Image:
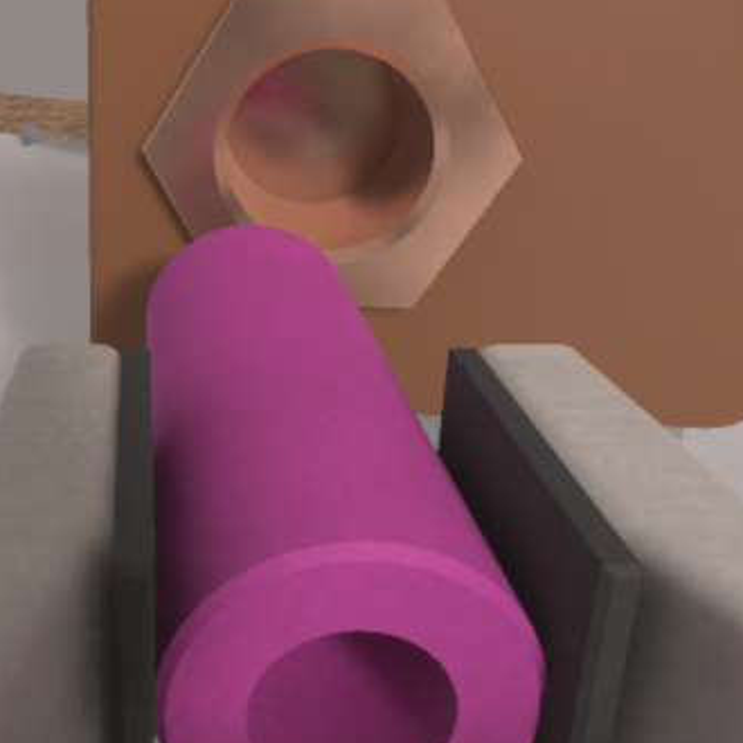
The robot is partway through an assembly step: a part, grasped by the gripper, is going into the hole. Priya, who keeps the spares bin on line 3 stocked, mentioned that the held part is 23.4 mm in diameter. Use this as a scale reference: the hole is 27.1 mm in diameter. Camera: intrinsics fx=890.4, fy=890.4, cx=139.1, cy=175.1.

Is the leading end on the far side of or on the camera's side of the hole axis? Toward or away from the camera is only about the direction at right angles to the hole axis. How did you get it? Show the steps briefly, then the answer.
Leading end at [247, 320], hole at [330, 154]
Gap along the axis ≈ 18.1 mm
Pushed straight in, it lands at [243, 265]
Its miss has a component of 88.9 px away from the camera
Scale that way ≈ 7.26 px/mm
Offset = 88.9 / 7.26 = 12.2 mm
Answer: far side

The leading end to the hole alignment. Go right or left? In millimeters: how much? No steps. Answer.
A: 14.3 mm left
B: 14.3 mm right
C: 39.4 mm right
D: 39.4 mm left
B

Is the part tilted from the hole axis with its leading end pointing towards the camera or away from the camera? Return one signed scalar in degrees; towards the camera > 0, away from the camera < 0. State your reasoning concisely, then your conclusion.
Leading end at [247, 320]
50 mm back along its center line: [342, 681]
If it were straight, that would be at [270, 655]
The difference has a component of 39.7 px away from the camera
At about 13.83 px/mm, that's 39.7 / 13.83 = 2.9 mm
Its tail end leans asin(2.9 / 50) = 3° that way, so its leading end points towards the camera
Answer: +3

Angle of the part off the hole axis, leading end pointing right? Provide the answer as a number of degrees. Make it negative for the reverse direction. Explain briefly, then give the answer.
Leading end at [247, 320]
50 mm back along its center line: [342, 681]
If it were straight, that would be at [270, 655]
The difference has a component of 62.5 px right
At about 16.36 px/mm, that's 62.5 / 16.36 = 3.8 mm
Its tail end leans asin(3.8 / 50) = 4° that way, so its leading end points left
Answer: -4

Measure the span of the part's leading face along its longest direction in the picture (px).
203 px

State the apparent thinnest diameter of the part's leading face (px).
183 px

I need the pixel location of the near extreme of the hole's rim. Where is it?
[307, 53]

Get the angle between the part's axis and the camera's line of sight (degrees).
27 degrees

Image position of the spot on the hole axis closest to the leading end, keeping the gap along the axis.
[349, 192]
